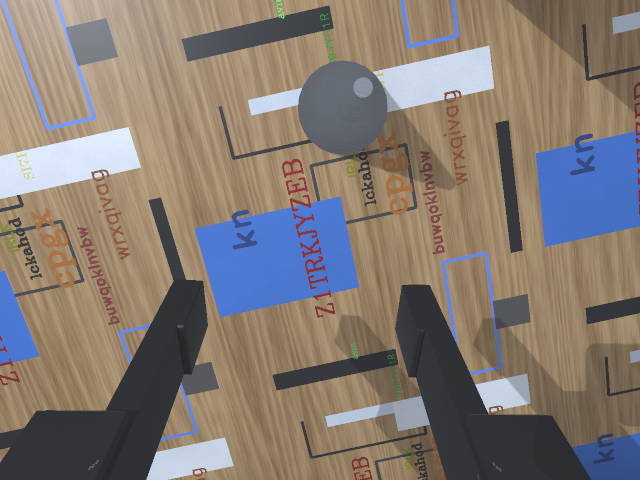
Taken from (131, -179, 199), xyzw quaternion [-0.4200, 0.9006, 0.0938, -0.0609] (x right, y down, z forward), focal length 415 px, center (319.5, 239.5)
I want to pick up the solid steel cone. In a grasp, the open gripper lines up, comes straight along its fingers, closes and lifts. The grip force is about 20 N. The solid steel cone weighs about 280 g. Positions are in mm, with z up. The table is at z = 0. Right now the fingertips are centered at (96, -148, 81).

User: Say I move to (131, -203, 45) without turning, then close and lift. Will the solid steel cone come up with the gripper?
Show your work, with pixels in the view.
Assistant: Open fingertips: (277, 99) and (439, 105)
Their height above the table: 45 mm
Way in: clear.
The fingers overlap it by 25 mm from their tips.
Width at the pads: 18 mm
Once gripped, the pads press on it about 15° from head-on.
Weight: about 280 g
Center of mass: (347, 104)
The pads can hold that.
Answer: Yes

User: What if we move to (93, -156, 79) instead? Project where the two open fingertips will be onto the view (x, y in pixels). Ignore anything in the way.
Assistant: (231, 292) and (421, 296)

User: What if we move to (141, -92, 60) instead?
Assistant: (9, 287) and (180, 290)
